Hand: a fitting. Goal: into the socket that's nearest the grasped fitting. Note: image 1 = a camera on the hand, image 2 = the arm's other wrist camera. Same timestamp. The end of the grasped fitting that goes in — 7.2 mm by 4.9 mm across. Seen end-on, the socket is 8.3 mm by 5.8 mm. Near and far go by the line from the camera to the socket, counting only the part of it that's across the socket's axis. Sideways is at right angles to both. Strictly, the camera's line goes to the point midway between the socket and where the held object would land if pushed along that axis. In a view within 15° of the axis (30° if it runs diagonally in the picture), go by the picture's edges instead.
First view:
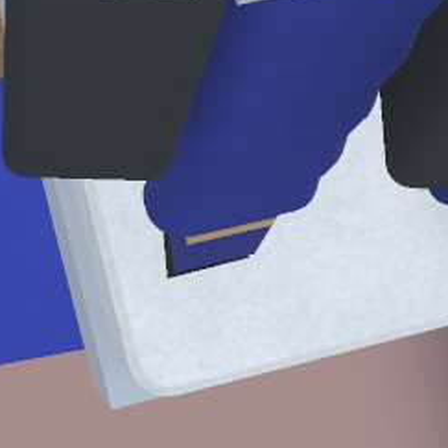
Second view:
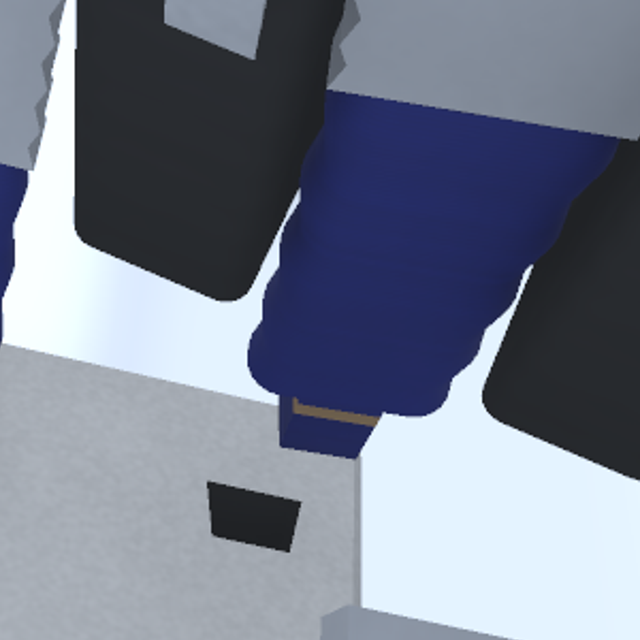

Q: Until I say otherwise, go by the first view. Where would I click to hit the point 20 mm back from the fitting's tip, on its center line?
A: (261, 125)

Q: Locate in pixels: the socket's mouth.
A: (201, 239)

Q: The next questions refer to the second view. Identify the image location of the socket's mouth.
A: (252, 517)

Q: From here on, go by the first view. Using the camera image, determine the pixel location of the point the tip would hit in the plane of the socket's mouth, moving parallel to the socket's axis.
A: (183, 243)

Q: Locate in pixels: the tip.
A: (205, 239)

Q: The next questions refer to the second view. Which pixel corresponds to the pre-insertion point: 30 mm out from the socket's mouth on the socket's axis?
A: (385, 229)

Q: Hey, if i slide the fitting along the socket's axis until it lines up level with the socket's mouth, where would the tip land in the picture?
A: (273, 522)

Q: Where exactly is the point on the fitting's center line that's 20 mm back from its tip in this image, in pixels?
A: (385, 290)

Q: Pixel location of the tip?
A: (320, 425)

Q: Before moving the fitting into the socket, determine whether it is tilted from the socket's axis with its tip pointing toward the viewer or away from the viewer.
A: away

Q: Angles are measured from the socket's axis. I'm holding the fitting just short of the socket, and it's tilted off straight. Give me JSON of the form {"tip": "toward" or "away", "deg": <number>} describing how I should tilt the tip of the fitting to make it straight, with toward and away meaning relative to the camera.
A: {"tip": "toward", "deg": 21}

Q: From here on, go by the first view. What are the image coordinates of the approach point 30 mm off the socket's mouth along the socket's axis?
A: (276, 224)

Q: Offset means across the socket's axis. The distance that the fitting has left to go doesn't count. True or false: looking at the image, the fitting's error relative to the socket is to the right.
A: False
